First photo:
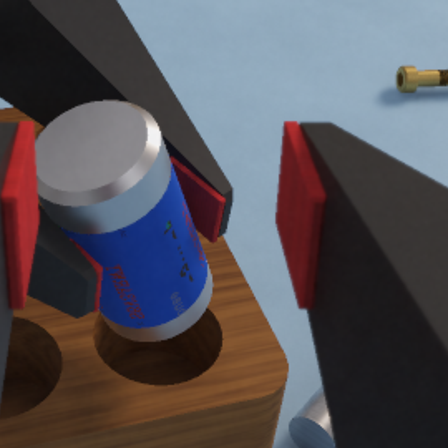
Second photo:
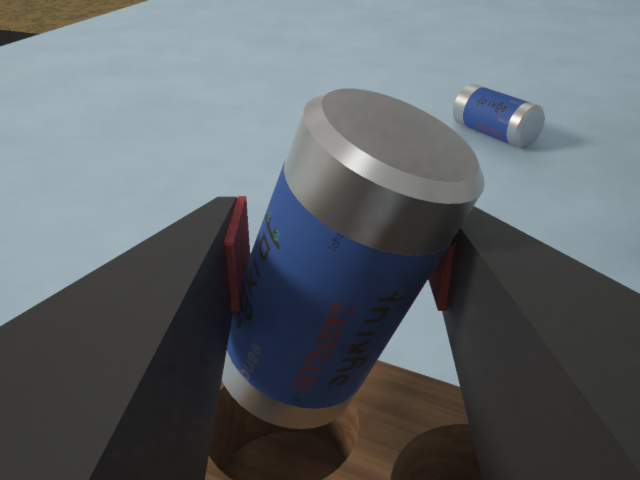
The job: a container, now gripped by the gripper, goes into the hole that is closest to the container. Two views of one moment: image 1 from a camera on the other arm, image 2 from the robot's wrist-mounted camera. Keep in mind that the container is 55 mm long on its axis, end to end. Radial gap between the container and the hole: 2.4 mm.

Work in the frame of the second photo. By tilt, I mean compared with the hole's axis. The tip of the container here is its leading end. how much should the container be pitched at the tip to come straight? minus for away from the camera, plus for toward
+5.8°

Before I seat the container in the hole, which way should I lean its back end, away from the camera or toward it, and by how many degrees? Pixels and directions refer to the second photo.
Away from the camera, by 5.8 degrees.

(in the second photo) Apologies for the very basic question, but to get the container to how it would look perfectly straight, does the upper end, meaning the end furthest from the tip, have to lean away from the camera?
Yes

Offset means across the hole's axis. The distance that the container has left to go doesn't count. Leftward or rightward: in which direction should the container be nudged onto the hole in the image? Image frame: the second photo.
Leftward

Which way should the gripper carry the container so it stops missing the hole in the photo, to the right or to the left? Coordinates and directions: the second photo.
It should carry it to the left.

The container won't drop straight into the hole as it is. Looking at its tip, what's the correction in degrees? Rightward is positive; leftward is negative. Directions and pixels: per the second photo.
+19.3°

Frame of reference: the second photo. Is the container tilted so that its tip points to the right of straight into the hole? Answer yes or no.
no
